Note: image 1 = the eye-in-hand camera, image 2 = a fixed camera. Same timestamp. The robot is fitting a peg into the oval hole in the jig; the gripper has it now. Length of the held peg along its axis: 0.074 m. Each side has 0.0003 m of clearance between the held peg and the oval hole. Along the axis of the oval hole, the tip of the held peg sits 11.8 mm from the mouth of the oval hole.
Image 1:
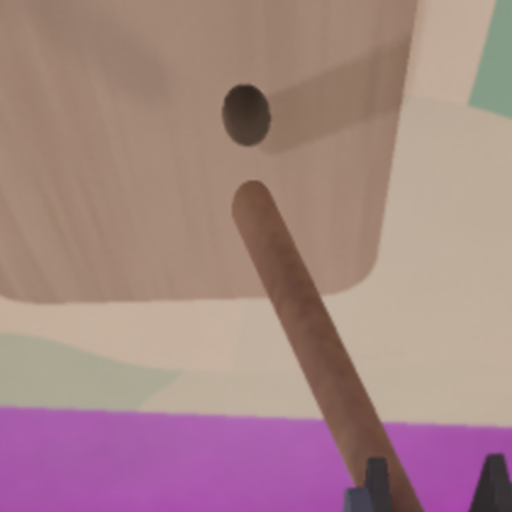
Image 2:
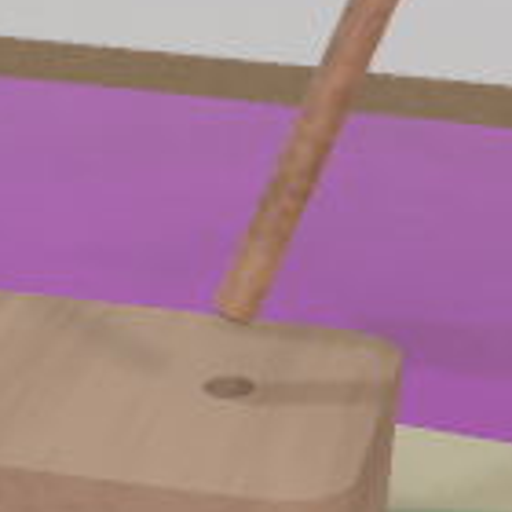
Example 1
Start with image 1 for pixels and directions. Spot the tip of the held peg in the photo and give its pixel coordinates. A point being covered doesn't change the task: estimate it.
(251, 206)
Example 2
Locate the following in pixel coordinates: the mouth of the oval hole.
(246, 117)
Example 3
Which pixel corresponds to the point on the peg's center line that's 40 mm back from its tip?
(358, 435)
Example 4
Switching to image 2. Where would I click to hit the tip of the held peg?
(232, 313)
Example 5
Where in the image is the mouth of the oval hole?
(228, 386)
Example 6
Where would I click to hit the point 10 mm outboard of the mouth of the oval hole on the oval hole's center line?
(233, 318)
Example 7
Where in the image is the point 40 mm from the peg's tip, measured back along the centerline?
(353, 44)
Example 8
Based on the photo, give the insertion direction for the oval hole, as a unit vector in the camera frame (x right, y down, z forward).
[-0.05, 0.95, 0.32]
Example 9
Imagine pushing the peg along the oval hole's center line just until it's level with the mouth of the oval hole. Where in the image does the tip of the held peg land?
(226, 394)
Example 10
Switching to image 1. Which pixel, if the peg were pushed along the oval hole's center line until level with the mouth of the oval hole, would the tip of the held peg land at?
(250, 138)
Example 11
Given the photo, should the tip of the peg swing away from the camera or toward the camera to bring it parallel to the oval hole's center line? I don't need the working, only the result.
Toward
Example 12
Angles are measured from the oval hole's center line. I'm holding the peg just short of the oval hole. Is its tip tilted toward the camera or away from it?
Away from the camera.
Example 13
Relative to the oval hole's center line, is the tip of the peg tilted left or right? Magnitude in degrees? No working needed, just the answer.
Left, 19°
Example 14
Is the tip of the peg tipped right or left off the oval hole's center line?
Left
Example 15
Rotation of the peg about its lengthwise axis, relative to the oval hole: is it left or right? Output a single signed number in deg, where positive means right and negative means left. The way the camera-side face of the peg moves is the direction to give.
-5
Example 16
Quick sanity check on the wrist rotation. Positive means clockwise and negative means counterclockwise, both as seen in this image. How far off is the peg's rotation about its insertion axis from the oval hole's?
-5°
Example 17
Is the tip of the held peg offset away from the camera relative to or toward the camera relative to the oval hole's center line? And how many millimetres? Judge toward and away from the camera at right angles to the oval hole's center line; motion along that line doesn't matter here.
Away, 3.7 mm
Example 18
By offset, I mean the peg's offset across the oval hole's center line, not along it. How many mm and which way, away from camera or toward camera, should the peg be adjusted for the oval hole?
3.7 mm toward the camera.
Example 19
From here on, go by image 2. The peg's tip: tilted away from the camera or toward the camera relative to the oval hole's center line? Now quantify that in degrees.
Toward, 3°
